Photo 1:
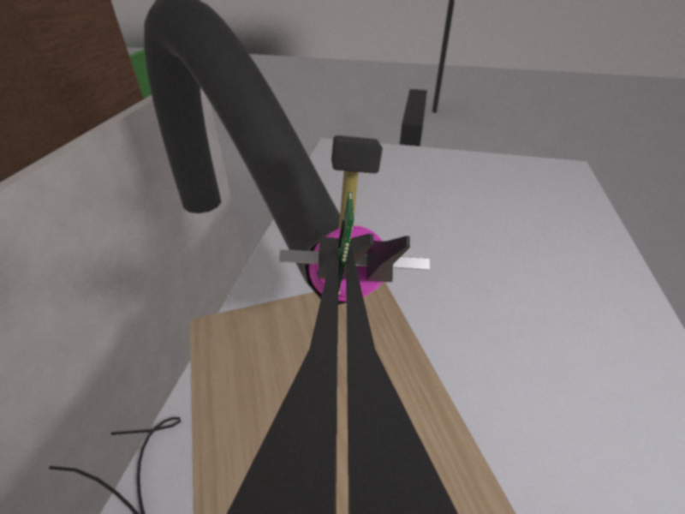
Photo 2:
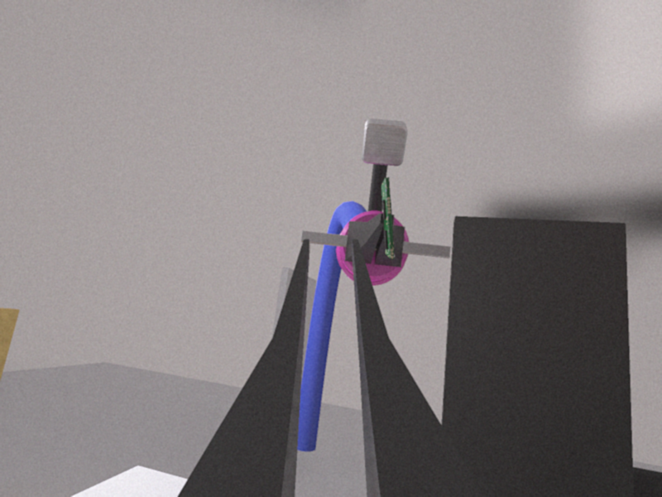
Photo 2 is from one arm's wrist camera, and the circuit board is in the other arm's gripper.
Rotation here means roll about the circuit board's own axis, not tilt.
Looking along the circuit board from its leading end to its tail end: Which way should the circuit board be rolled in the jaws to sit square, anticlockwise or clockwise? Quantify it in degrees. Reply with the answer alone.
clockwise, 10°
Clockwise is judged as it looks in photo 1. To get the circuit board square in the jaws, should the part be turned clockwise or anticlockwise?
anticlockwise
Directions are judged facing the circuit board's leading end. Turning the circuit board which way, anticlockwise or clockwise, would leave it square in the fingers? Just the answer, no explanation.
clockwise
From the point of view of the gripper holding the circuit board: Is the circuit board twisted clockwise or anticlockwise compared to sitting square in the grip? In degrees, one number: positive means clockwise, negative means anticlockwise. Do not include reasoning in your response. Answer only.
10
